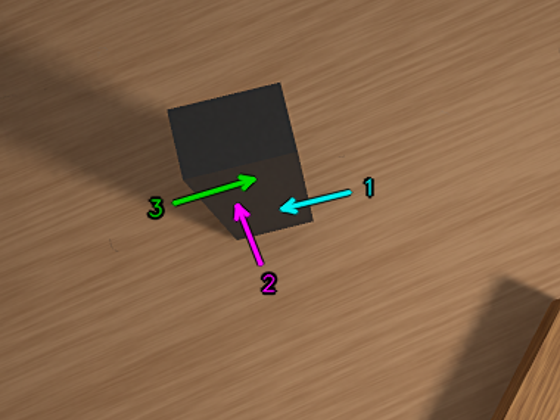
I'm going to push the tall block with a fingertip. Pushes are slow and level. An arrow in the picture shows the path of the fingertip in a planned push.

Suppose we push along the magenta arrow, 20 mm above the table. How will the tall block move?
It slides, and turns clockwise by about 30° (seen from above).
